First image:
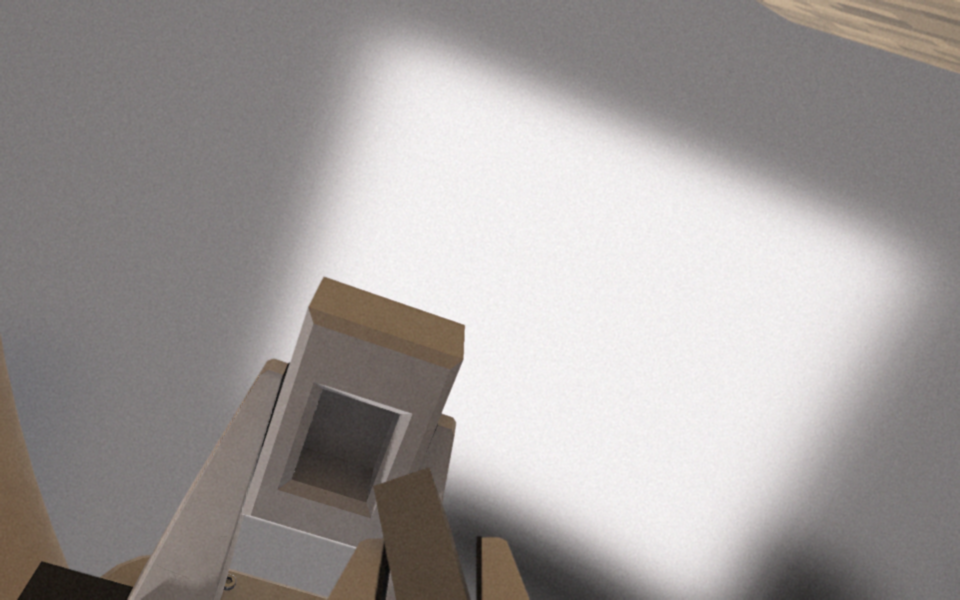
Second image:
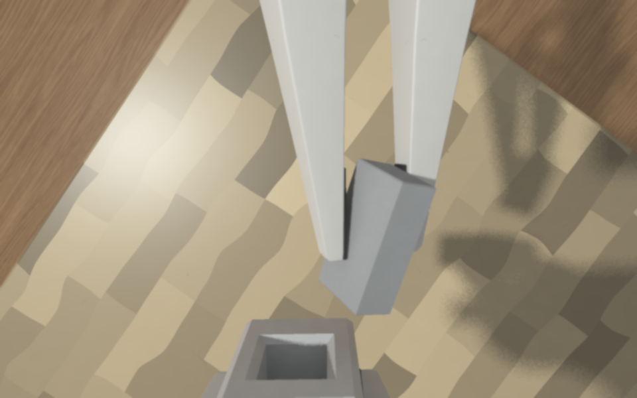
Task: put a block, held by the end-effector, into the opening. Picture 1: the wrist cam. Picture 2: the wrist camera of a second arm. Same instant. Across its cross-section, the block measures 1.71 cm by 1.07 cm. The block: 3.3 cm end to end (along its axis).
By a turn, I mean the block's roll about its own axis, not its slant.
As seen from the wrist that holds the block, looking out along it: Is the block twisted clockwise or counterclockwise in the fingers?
counterclockwise
